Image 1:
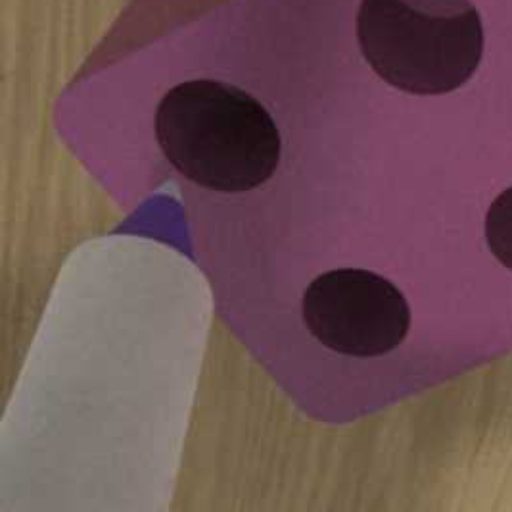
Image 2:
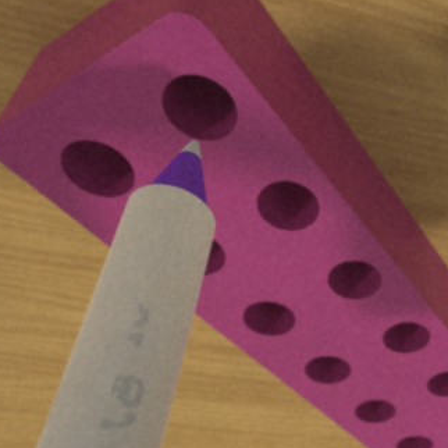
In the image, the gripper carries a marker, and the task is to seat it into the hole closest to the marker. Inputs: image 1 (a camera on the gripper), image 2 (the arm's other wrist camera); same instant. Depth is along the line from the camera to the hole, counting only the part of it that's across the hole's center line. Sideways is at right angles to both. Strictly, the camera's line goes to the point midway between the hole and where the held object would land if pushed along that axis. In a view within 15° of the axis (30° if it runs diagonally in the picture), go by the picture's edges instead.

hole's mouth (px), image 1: [218, 137]
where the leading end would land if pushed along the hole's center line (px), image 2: [205, 101]
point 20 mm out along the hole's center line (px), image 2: [185, 165]
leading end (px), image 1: [171, 185]
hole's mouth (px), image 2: [200, 109]
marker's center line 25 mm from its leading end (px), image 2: [166, 235]
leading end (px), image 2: [194, 143]
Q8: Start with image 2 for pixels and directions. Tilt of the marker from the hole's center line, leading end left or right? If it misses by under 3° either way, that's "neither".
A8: neither
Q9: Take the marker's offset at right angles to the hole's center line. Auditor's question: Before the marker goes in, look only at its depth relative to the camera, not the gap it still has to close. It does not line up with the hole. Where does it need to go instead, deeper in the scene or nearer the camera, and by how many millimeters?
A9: Deeper in the scene, 2.1 mm
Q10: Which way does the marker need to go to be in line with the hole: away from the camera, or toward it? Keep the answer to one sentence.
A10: It needs to go away from the camera.
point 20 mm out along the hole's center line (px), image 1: [179, 218]
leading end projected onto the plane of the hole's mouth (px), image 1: [201, 126]
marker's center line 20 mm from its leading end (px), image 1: [139, 291]
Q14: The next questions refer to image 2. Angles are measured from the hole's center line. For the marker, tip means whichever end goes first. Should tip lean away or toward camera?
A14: away
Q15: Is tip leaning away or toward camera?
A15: toward
